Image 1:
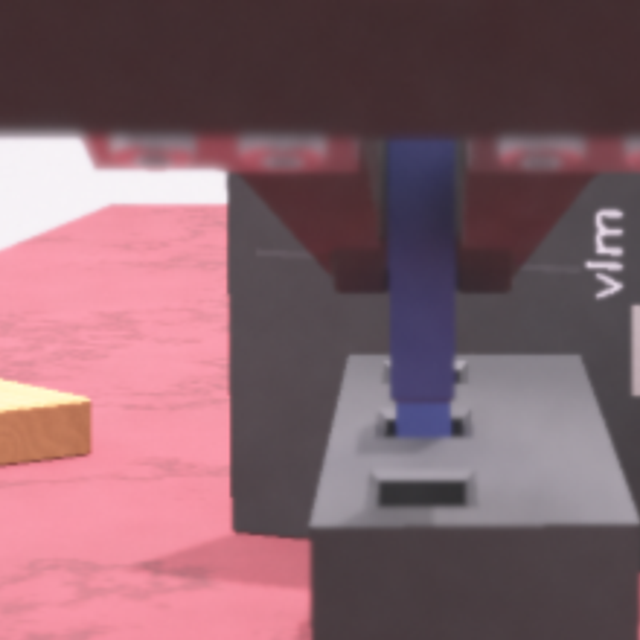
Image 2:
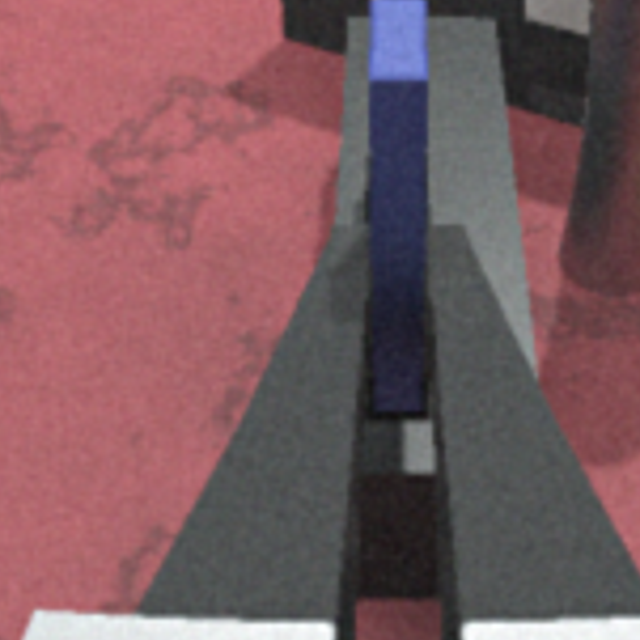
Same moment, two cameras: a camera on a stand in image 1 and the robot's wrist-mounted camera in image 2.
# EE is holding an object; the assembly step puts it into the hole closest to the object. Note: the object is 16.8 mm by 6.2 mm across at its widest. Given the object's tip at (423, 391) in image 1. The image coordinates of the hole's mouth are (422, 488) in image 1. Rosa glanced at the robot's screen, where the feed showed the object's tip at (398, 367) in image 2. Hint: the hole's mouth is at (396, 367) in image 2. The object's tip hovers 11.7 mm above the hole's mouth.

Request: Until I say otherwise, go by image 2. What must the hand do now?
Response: Move the object 11 mm away from the camera. Then push it straight in.
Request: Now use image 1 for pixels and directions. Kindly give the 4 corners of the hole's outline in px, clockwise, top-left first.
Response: (379, 471), (466, 470), (468, 505), (374, 506)
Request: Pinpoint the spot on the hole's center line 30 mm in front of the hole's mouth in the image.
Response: (420, 196)
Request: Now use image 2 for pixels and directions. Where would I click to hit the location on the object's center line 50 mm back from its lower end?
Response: (398, 59)
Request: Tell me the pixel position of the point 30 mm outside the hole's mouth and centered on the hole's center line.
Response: (396, 215)
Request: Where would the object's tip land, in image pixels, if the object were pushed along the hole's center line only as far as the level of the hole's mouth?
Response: (398, 421)
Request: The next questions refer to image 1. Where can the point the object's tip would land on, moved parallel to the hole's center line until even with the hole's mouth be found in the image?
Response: (423, 507)
